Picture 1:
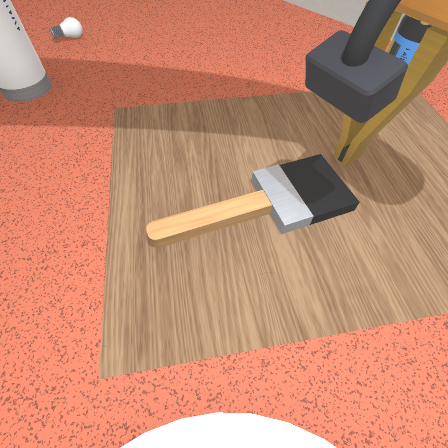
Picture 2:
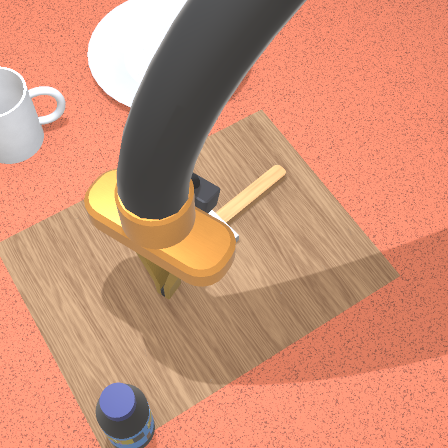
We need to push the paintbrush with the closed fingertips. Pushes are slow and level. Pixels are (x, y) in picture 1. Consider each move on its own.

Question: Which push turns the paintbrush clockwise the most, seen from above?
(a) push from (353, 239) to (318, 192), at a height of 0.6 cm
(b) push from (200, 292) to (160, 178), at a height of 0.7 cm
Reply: (b)

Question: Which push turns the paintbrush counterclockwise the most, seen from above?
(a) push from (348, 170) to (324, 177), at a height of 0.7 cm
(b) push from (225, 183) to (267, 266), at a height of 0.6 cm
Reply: (b)

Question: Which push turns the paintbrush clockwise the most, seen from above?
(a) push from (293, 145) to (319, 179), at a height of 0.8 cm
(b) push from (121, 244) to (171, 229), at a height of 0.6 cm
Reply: (a)
